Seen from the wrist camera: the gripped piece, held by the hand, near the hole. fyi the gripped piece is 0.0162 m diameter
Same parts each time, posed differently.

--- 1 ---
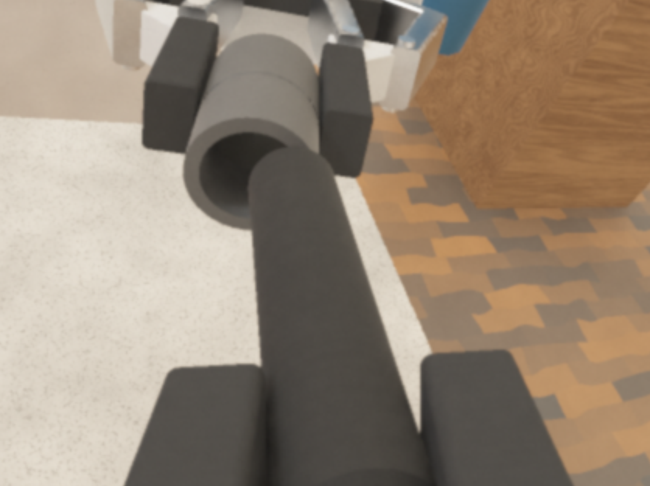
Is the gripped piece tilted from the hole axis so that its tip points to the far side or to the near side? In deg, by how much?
Far side, 8°
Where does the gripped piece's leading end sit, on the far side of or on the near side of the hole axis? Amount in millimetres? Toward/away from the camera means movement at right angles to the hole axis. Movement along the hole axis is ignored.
Near side, 1.5 mm
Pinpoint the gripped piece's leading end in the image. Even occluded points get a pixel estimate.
[292, 184]
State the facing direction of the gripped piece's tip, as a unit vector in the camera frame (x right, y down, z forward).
[-0.20, -0.43, 0.88]

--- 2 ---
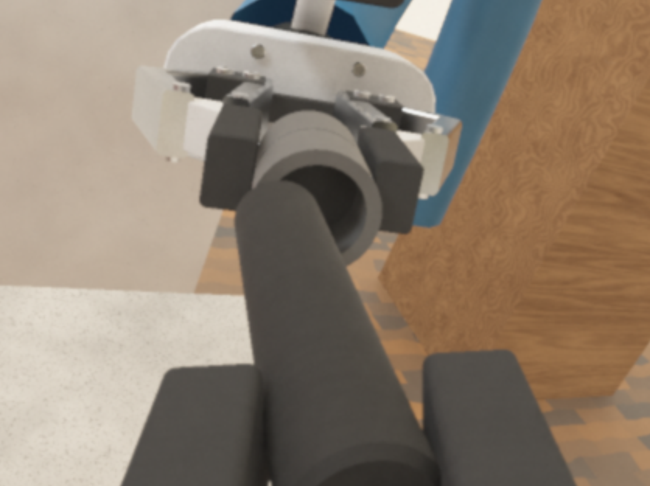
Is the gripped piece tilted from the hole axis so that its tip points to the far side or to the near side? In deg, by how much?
Near side, 3°
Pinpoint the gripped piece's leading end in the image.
[277, 218]
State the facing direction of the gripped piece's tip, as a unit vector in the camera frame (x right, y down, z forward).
[-0.25, -0.32, 0.92]

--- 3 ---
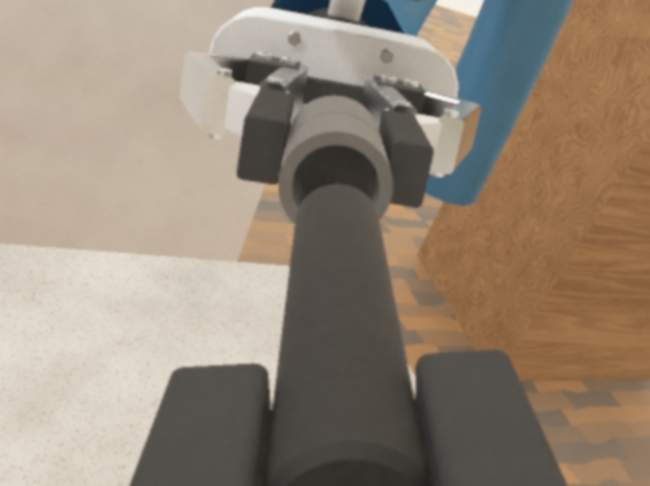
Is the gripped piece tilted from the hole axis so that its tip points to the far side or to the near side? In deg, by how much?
0°
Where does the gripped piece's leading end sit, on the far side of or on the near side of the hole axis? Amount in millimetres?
0.0 mm
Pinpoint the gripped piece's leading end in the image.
[337, 222]
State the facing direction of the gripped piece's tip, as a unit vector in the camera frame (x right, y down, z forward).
[-0.08, -0.30, 0.95]

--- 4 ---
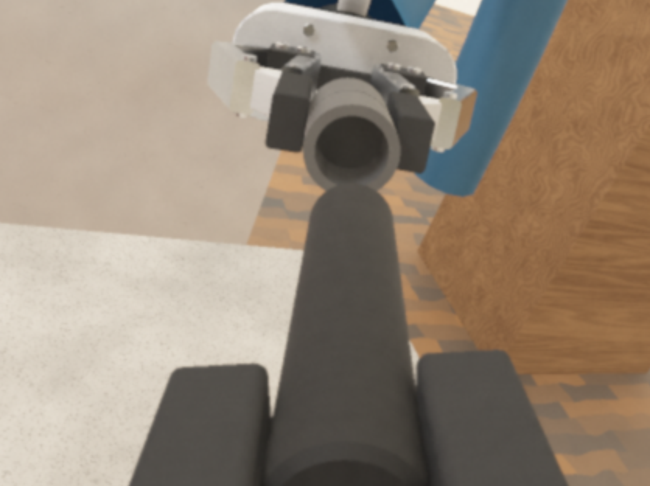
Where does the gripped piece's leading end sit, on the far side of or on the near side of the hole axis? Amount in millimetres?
Near side, 0.2 mm
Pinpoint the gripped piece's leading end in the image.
[351, 221]
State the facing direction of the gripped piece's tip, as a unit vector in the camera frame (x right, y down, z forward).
[-0.04, -0.31, 0.95]
